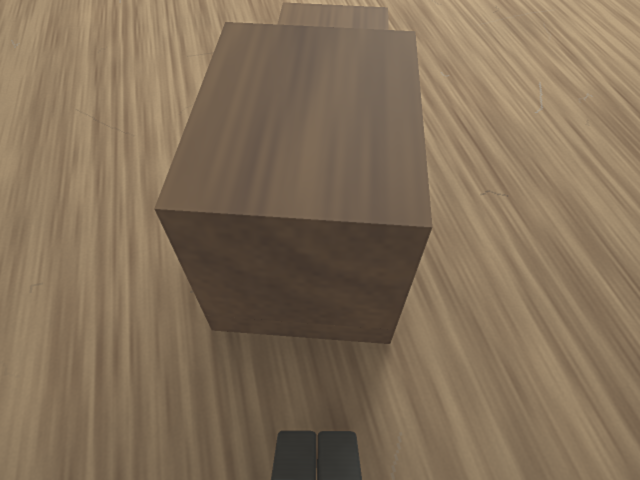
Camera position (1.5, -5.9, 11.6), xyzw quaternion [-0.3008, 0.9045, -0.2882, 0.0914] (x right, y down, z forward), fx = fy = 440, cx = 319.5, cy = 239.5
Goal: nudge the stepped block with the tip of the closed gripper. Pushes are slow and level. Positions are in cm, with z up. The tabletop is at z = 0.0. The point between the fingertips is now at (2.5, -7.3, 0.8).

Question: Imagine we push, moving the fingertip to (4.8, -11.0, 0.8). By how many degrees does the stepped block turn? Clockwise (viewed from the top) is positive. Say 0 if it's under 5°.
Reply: 0

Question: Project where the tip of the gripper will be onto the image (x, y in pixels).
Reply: (329, 287)

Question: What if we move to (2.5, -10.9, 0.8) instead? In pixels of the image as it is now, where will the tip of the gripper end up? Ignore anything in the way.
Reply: (399, 333)
